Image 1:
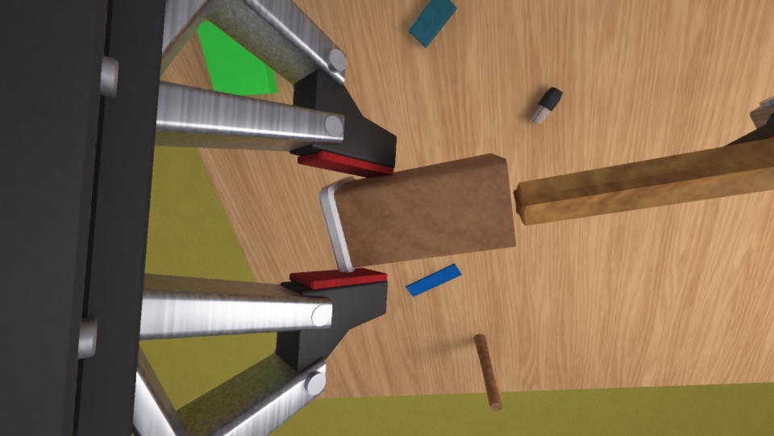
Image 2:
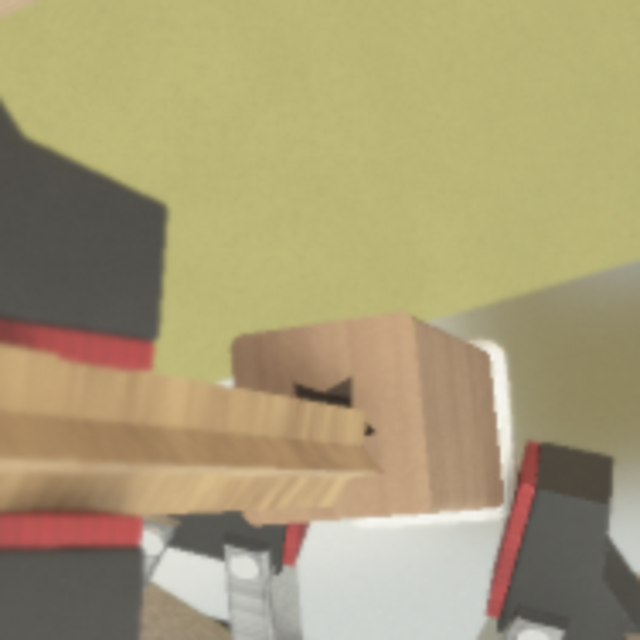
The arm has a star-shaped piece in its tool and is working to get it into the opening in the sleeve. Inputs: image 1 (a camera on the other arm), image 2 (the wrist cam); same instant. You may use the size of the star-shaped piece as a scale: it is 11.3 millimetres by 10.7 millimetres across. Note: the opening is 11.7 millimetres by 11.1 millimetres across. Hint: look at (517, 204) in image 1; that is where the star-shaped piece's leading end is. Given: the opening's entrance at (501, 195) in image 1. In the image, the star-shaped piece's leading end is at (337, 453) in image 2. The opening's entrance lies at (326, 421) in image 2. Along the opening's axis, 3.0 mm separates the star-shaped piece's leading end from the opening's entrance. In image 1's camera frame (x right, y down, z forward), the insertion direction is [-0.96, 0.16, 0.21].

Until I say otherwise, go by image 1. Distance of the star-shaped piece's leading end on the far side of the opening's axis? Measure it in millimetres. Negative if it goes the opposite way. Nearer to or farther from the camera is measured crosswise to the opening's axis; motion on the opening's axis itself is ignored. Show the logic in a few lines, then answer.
Image 1: tip at (517, 204), opening at (501, 195)
Image 2: tip at (337, 453), opening at (326, 421)
Let g be the gap along the axis, d the offset away from image 1's camera, and s the offset downward in image 1
s ≈ 2.8 mm
In image 1 it looks 3.5 mm out along the axis: 0.99 g - 0.16 d = 3.5
In image 2 it looks 3.4 mm across the axis (down is positive): -1.0 d + 0.01 s = 3.4
Solving: g = 3.0 mm, d = -3.4 mm
Final answer: -3.4
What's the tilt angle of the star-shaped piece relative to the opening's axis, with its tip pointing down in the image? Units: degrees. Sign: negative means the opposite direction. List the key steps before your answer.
Tip at (517, 204)
50 mm back along its center line: (752, 166)
If it were straight, that would be at (752, 166)
The difference has a component of 0.5 px up in the image
At about 4.44 px/mm, that's 0.5 / 4.44 = 0.1 mm
Its tail end leans asin(0.1 / 50) = 0° that way
Final answer: 0
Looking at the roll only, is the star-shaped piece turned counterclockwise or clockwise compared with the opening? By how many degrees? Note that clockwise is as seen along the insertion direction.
Clockwise, 8°
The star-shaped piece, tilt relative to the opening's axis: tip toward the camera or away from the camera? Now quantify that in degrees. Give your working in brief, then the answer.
Tip at (517, 204)
50 mm back along its center line: (752, 166)
If it were straight, that would be at (752, 166)
The difference has a component of 0.2 px toward the camera
At about 4.5 px/mm, that's 0.2 / 4.5 = 0.0 mm
Its tail end leans asin(0.0 / 50) = 0° that way
Final answer: 0°
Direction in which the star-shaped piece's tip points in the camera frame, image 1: [-0.96, 0.16, 0.21]
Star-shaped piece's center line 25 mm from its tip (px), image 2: (255, 447)
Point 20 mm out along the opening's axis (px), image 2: (263, 412)
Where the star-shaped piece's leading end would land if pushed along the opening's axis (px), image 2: (345, 454)
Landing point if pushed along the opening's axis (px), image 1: (505, 205)
